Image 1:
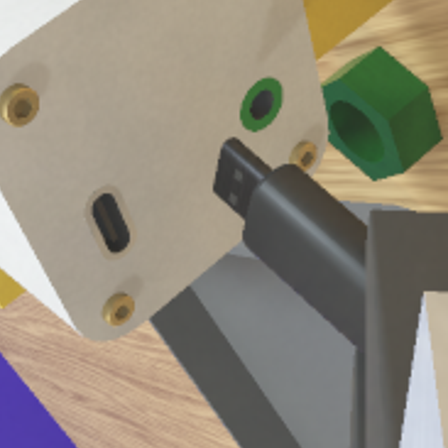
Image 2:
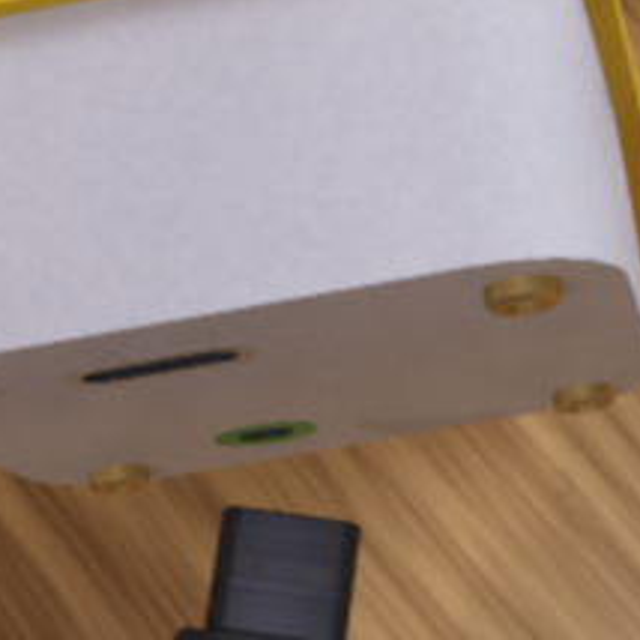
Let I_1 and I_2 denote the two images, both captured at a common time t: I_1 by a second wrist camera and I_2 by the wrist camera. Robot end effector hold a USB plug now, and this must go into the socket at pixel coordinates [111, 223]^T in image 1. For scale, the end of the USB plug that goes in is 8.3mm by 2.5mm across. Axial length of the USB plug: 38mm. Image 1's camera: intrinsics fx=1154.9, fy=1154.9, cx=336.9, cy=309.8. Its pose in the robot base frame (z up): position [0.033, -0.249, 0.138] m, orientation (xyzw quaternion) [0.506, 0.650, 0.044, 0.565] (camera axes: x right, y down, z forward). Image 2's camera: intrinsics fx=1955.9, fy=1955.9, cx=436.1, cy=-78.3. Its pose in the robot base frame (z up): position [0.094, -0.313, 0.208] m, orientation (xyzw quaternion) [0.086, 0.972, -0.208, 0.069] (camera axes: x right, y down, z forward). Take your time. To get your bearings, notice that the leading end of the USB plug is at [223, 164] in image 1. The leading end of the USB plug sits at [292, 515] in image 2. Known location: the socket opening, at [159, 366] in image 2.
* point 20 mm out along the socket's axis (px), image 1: [229, 310]
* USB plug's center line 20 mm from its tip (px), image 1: [353, 279]
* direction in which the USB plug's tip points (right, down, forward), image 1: [-0.71, -0.64, 0.31]
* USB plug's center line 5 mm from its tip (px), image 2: [279, 604]
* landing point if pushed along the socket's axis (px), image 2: [280, 392]
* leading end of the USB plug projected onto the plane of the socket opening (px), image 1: [181, 137]
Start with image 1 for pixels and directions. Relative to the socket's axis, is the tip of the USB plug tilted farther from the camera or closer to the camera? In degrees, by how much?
closer, 13 degrees
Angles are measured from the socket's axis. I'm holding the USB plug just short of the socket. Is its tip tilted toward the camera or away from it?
Toward the camera.
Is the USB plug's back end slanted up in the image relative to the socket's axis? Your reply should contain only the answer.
no
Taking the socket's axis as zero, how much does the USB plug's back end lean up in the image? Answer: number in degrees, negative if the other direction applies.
-7
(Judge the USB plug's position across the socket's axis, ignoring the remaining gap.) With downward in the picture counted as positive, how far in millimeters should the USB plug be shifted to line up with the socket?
+12.5 mm
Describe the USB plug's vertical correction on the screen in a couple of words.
Move it down
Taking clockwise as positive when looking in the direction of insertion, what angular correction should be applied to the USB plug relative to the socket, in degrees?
-16°
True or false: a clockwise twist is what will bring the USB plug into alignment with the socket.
False
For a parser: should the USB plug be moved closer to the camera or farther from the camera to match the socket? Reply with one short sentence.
It should be moved closer to the camera.
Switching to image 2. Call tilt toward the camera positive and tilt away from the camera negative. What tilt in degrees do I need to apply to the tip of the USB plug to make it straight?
-2°
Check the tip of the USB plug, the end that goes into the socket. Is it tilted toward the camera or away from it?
Toward the camera
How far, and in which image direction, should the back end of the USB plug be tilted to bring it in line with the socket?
15° to the right
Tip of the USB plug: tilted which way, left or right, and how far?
15° to the right
